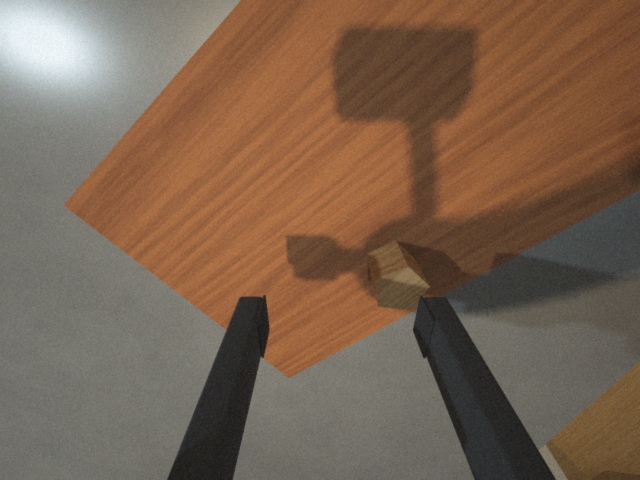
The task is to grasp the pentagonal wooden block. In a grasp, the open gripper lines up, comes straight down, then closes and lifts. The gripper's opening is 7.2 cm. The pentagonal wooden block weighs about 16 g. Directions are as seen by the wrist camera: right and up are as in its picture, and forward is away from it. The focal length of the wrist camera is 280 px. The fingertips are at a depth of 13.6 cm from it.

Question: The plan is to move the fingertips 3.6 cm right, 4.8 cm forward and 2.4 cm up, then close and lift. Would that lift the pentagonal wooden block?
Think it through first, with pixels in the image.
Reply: Open fingertips: [335, 258] and [445, 258]
Their height above the table: 1.6 cm
Way in: clear.
The fingers overlap it by 1.7 cm from their tips.
Width at the pads: 3.4 cm
Once gripped, the pads press on it head-on.
Weight: about 16 g
Center of mass: [394, 275], 1.0 cm horizontally from the middle of where it's gripped
The pads can hold that.
Answer: Yes.
